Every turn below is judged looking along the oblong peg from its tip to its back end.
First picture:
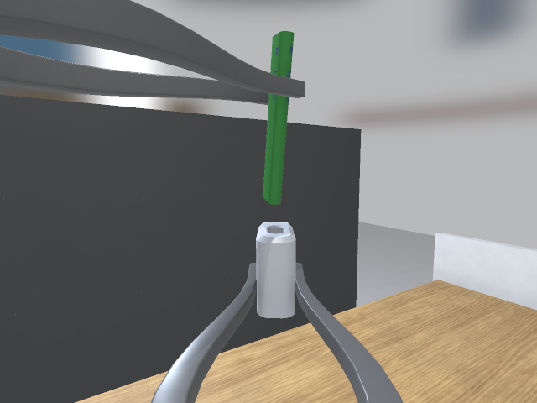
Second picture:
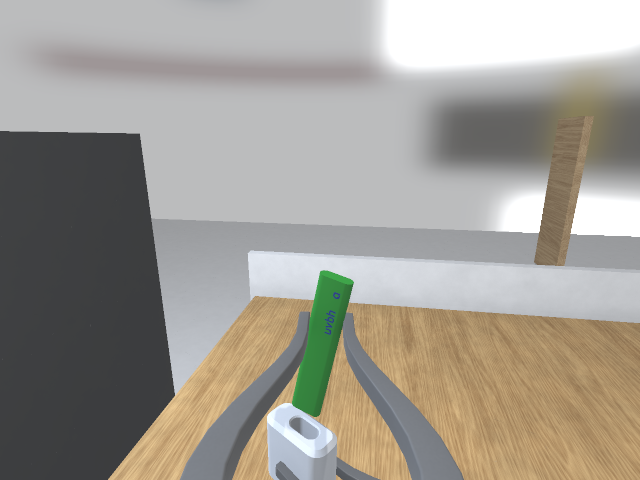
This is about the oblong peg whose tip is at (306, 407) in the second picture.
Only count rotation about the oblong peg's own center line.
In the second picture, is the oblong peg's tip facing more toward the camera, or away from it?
Away
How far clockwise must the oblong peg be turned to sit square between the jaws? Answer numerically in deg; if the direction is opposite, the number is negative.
23
